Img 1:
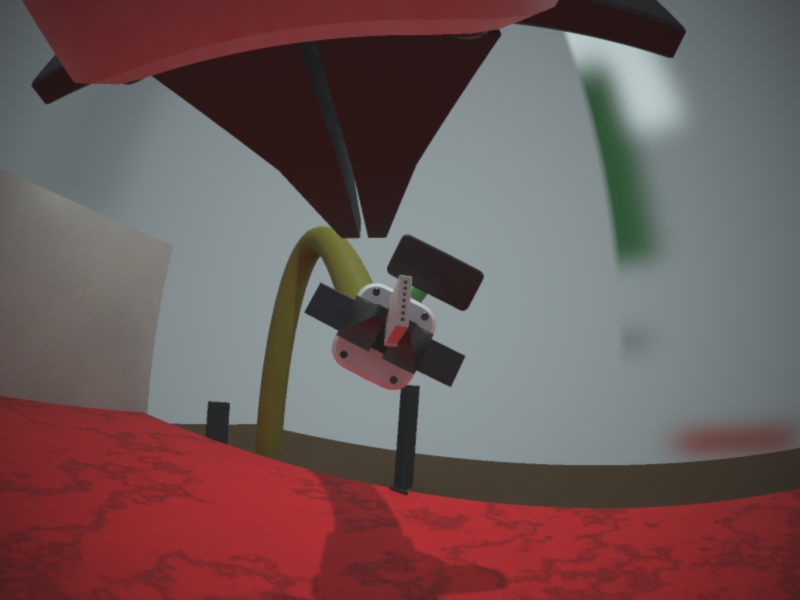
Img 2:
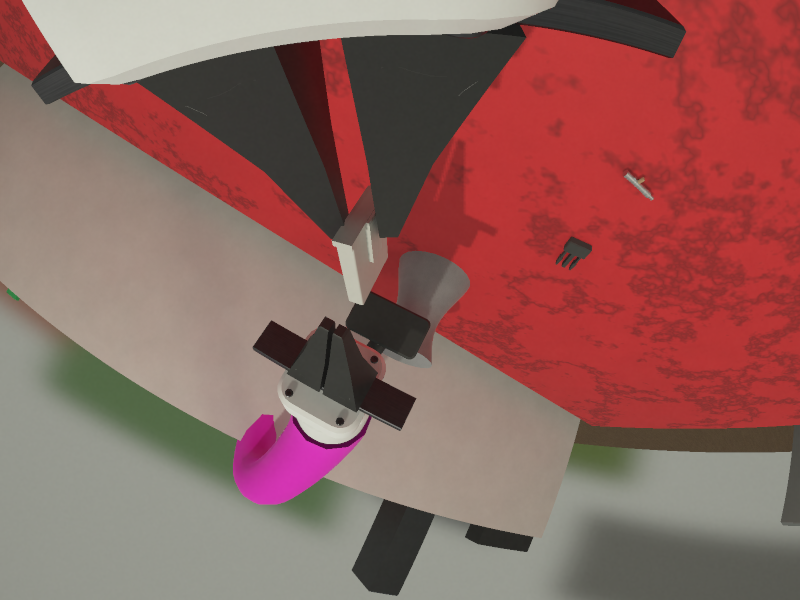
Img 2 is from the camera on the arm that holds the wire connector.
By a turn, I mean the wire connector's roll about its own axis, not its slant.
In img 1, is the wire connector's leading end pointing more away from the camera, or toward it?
toward
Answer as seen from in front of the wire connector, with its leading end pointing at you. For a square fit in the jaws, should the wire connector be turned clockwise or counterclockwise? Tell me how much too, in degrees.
21 deg clockwise
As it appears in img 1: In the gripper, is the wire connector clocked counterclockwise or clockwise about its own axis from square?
counterclockwise
